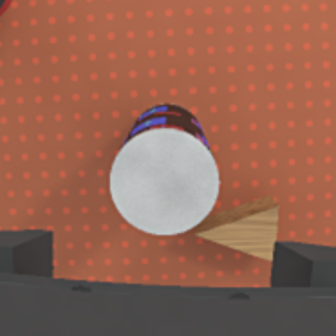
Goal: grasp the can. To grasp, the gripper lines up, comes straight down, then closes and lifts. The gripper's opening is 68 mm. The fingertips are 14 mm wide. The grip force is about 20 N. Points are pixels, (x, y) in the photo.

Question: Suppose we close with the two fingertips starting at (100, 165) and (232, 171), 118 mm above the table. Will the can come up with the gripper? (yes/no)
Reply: yes
